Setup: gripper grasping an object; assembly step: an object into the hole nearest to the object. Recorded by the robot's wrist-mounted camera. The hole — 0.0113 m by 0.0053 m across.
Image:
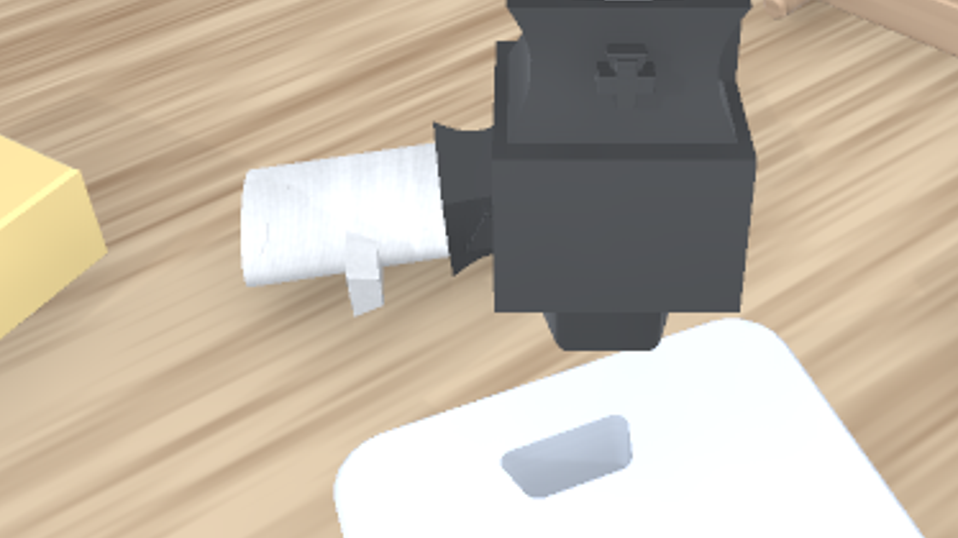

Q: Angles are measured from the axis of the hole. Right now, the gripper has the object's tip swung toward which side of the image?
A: Left
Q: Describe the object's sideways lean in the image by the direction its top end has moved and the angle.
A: Right, 5°
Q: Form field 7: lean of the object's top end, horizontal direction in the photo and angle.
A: Right, 5°
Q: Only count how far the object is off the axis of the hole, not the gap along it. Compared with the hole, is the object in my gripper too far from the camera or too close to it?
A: It's too far from the camera.
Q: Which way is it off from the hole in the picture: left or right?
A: Right
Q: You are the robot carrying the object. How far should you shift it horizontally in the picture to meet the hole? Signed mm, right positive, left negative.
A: -3.6 mm
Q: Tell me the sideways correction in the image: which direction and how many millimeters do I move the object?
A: Left, 3.6 mm
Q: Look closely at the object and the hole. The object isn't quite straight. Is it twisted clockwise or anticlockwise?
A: clockwise
